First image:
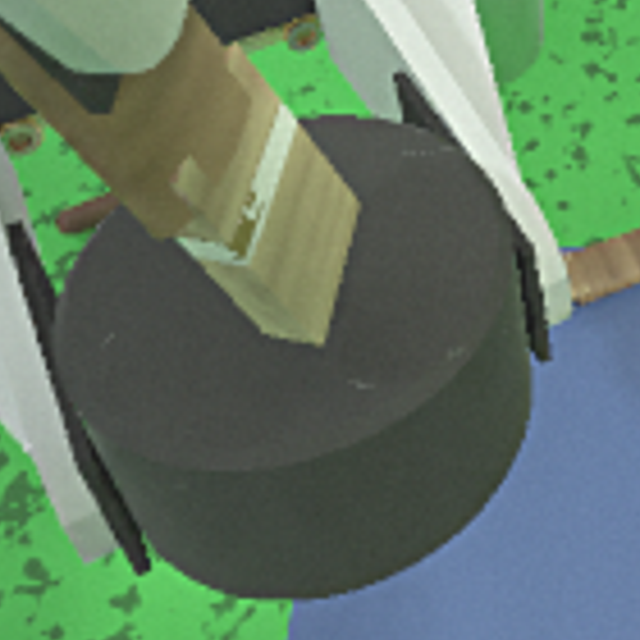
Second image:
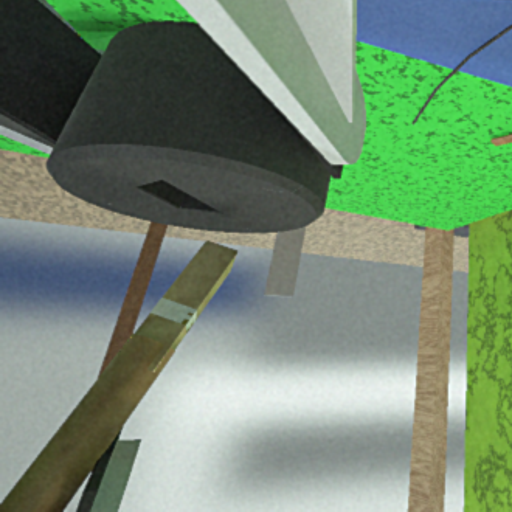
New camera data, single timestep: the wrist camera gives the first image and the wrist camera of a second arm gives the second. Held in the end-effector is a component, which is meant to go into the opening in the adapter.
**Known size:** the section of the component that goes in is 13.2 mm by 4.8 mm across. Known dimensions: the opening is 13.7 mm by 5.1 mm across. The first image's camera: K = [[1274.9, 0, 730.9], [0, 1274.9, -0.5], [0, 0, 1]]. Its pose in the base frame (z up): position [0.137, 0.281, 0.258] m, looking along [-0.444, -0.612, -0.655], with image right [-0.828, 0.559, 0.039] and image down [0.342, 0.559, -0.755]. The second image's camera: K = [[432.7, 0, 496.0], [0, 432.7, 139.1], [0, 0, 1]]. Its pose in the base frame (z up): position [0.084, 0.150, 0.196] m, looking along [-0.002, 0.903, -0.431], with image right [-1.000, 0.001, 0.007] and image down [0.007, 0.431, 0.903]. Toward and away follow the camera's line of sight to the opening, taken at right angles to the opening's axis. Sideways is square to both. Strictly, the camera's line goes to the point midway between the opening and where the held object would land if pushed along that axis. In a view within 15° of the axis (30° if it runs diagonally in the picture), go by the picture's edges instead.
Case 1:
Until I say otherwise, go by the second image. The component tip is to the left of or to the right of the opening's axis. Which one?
right
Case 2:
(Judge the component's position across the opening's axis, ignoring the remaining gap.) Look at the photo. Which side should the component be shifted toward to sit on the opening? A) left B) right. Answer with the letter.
A
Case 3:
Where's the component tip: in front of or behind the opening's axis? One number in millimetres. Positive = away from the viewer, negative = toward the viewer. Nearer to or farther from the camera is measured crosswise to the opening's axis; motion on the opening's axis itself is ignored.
7.0
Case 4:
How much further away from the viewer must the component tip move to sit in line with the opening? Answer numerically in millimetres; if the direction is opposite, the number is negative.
-7.0
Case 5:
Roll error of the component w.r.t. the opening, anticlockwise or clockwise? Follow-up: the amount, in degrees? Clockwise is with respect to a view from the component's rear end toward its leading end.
32 degrees clockwise
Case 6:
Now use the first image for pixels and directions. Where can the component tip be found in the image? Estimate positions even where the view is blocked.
(313, 281)
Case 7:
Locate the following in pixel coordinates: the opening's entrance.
(254, 252)
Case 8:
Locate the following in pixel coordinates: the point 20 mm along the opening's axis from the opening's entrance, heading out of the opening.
(189, 62)
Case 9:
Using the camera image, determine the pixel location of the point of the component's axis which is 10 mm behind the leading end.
(235, 189)
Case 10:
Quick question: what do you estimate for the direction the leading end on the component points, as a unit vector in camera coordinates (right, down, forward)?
[0.33, 0.74, 0.59]
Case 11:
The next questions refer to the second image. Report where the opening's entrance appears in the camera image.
(177, 198)
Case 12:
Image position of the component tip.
(221, 253)
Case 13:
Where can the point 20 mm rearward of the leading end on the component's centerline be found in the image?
(118, 392)
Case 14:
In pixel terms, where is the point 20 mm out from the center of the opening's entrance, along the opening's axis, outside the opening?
(121, 353)
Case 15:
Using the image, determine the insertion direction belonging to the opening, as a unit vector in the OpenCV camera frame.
[0.00, -0.89, 0.47]
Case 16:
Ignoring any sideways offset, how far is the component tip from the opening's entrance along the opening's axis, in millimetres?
5.5 mm
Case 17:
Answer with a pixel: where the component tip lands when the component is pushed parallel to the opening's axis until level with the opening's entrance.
(230, 219)
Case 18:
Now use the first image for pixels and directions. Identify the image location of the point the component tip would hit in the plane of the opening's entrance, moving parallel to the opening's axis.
(327, 328)
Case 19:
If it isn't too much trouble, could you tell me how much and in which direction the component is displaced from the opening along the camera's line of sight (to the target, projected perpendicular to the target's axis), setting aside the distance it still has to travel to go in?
9.8 mm toward the camera
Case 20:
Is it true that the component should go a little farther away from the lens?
Yes
